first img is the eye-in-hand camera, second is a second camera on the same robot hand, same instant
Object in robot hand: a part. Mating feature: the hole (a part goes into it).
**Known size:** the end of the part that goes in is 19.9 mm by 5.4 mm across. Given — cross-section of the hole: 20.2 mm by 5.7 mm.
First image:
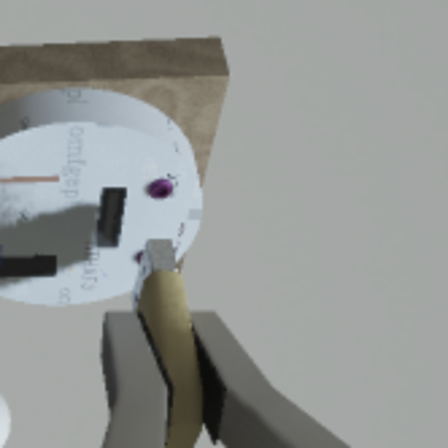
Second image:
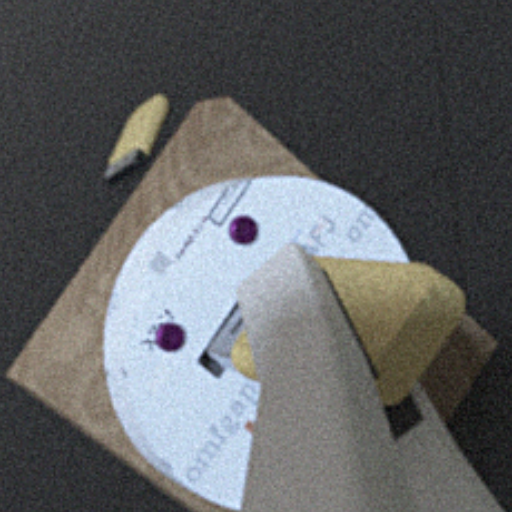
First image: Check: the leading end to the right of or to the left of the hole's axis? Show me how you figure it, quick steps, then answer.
Leading end at [150, 269], hole at [110, 219]
Gap along the axis ≈ 15.5 mm
Pushed straight in, it lands at [142, 215]
Its miss has a component of 32.5 px right
Scale that way ≈ 4.53 px/mm
Offset = 32.5 / 4.53 = 7.2 mm
So: Right

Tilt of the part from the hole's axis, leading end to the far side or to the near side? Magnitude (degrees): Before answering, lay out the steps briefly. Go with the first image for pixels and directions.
Leading end at [150, 269]
30 mm back along its center line: [168, 390]
If it were straight, that would be at [168, 390]
The difference has a component of 0.0 px to the near side
At about 2.59 px/mm, that's 0.0 / 2.59 = 0.0 mm
Its back end leans asin(0.0 / 30) = 0° that way
So: 0 deg
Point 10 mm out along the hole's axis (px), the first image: [114, 253]
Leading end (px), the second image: [252, 312]
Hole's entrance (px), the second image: [239, 324]
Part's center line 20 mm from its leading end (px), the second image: [321, 324]
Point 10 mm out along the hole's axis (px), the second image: [268, 330]
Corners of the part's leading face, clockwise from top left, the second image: [277, 253], [299, 274], [227, 371], [204, 350]
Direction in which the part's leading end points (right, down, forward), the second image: [-0.34, -0.10, 0.94]
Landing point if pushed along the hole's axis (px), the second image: [207, 304]

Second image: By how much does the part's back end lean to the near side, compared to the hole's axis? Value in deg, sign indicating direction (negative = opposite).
0

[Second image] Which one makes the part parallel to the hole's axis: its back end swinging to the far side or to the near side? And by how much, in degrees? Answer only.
0 deg
